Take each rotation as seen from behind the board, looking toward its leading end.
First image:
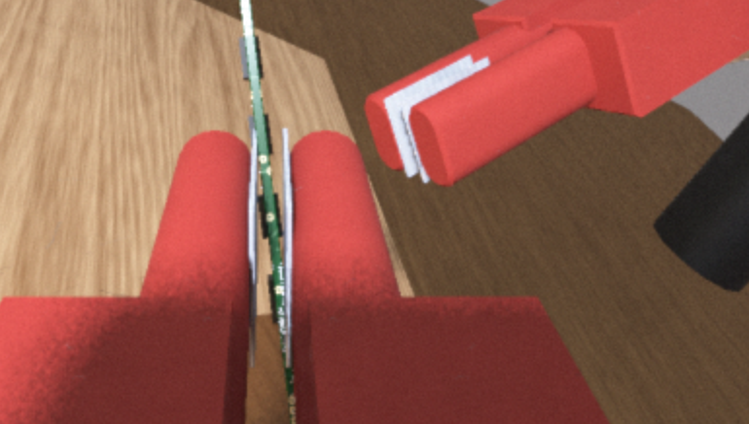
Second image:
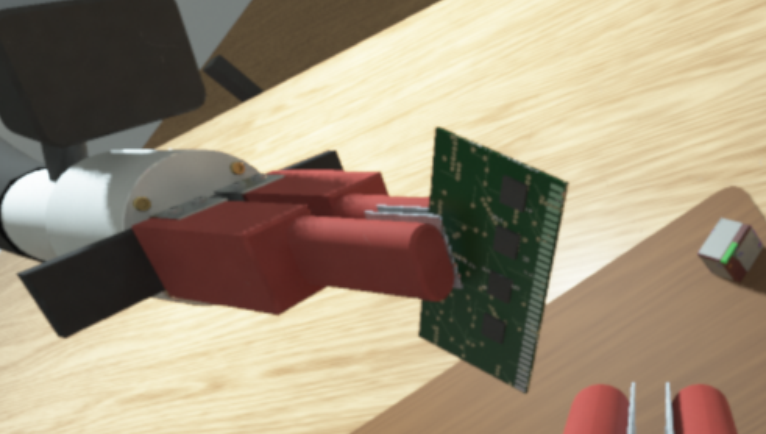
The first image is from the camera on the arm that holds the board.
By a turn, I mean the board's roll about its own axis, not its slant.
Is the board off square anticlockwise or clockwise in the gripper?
anticlockwise
